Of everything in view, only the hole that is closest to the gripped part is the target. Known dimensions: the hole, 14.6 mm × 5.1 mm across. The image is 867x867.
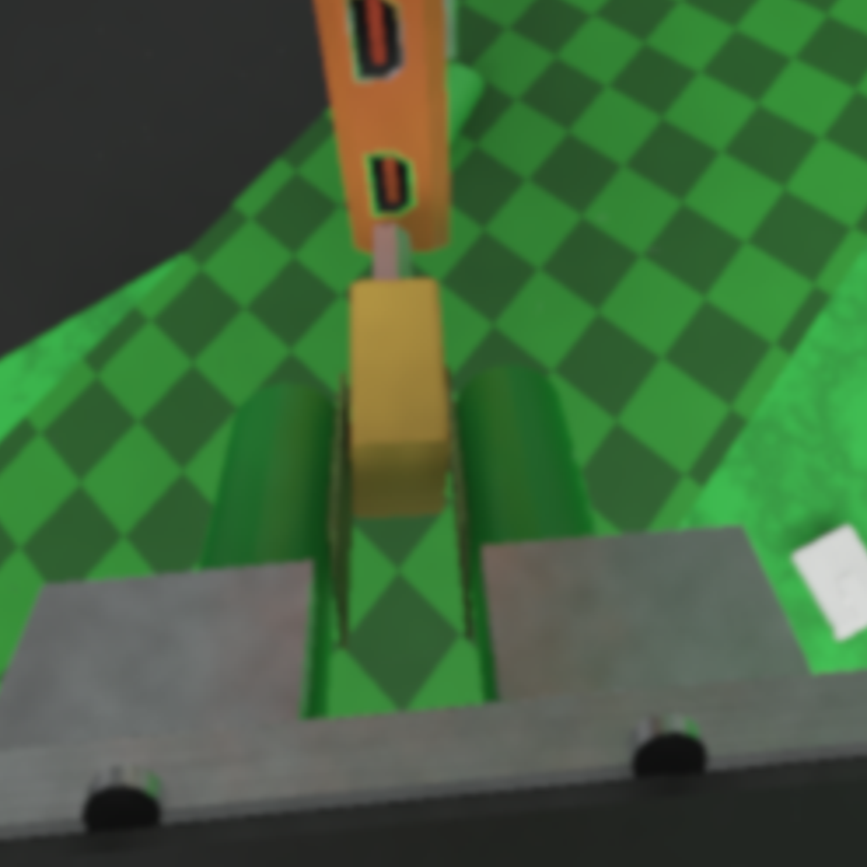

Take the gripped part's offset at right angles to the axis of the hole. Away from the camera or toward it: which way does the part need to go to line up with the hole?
away

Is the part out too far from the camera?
No

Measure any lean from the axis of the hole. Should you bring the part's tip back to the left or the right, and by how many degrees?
The right, 2°

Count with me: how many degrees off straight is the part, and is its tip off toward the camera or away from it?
8 degrees, away from the camera.

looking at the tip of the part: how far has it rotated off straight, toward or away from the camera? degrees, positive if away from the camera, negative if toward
+8°
